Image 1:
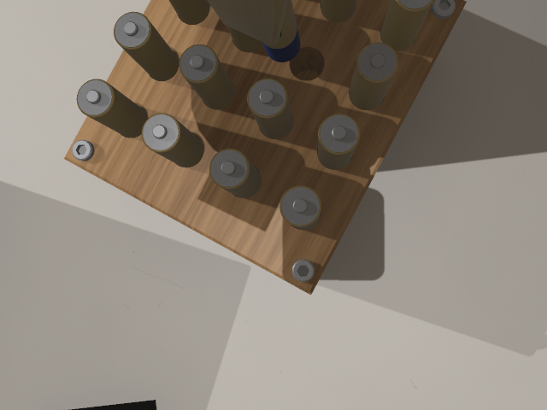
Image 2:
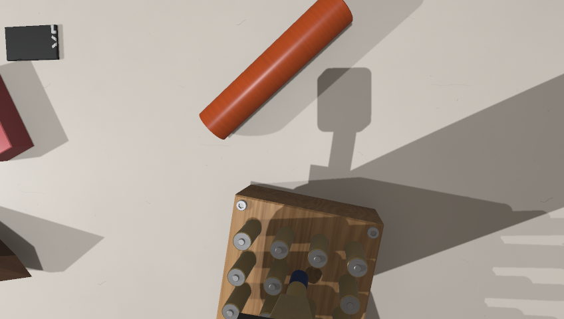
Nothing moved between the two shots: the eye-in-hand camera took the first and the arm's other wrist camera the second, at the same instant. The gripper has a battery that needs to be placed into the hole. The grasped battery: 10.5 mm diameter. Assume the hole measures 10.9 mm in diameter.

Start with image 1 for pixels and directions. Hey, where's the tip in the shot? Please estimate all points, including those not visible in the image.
(282, 45)
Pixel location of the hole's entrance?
(306, 63)
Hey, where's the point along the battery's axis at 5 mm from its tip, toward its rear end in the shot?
(280, 39)
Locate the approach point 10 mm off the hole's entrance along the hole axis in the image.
(306, 50)
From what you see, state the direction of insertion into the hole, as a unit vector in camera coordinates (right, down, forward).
[0.09, 0.08, 0.99]
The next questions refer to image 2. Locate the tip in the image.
(299, 277)
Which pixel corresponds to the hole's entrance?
(313, 275)
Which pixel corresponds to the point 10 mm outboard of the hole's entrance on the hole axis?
(312, 282)
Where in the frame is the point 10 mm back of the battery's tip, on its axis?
(297, 287)
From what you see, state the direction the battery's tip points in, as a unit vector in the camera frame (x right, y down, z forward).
[0.17, -0.17, 0.97]
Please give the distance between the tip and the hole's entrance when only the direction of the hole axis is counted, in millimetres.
6.8
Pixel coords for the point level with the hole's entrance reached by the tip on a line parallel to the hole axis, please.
(300, 272)
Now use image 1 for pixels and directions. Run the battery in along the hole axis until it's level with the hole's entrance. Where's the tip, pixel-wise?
(284, 54)
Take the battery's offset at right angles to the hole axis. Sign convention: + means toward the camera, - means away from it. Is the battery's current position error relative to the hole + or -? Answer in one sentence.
The error is -.
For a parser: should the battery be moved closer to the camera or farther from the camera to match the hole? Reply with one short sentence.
It should be moved closer to the camera.
